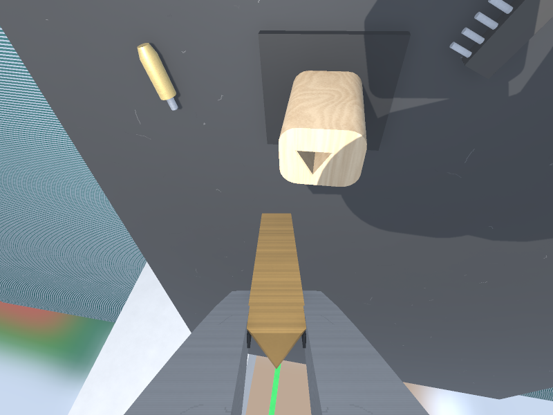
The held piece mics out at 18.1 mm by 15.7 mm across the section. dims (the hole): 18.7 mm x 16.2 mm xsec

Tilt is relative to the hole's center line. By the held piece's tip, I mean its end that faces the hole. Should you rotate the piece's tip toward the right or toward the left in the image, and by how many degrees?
Toward the right, 6°
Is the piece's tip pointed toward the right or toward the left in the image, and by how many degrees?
Toward the left, 6°
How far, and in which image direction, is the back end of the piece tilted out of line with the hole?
6° to the right
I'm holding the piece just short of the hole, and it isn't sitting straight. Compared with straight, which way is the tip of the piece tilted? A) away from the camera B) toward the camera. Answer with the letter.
A
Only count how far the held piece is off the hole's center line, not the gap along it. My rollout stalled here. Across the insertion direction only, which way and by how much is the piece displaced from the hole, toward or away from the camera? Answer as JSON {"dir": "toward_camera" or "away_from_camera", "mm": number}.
{"dir": "away_from_camera", "mm": 41}
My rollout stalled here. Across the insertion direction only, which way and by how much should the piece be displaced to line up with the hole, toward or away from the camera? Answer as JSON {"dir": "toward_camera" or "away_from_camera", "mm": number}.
{"dir": "toward_camera", "mm": 41}
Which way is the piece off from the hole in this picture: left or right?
left
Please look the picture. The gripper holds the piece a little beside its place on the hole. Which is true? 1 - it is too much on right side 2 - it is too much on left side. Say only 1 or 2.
2
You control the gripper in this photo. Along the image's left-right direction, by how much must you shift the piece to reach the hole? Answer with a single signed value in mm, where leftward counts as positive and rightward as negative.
-16 mm
